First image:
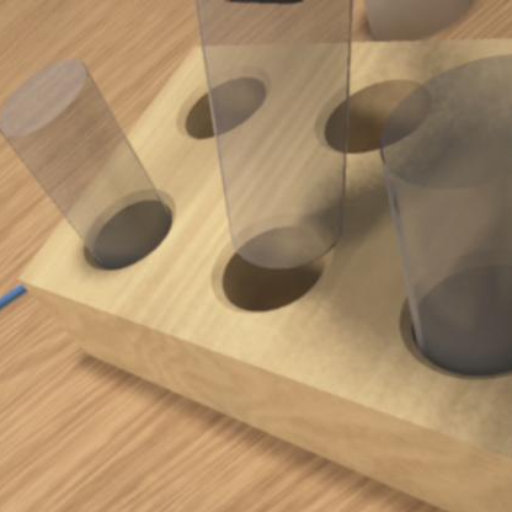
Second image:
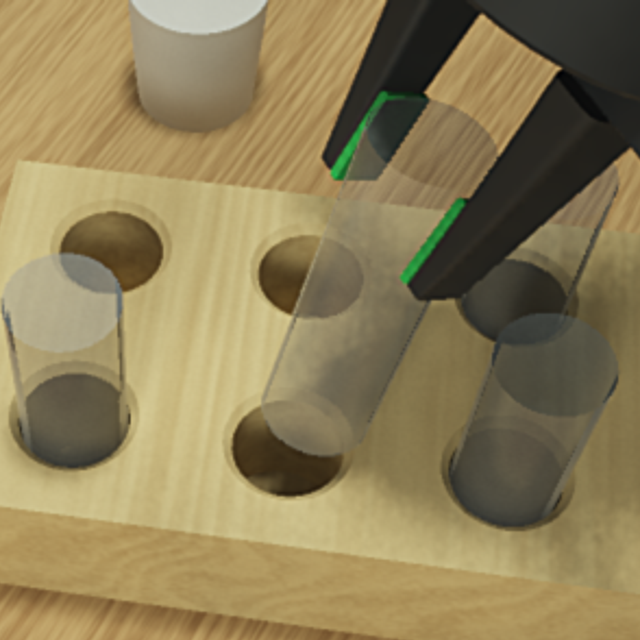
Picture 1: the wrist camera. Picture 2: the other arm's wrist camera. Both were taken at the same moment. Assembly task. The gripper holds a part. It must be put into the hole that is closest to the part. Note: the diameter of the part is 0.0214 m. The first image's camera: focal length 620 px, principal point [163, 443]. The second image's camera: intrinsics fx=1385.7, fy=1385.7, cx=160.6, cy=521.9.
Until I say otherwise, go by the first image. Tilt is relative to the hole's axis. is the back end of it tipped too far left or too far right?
right

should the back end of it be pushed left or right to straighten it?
left

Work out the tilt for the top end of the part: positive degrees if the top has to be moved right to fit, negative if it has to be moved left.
-14°

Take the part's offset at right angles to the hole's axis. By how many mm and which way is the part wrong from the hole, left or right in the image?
5 mm right

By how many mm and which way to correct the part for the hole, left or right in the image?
5 mm left

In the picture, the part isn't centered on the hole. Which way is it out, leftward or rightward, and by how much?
Rightward, 5 mm
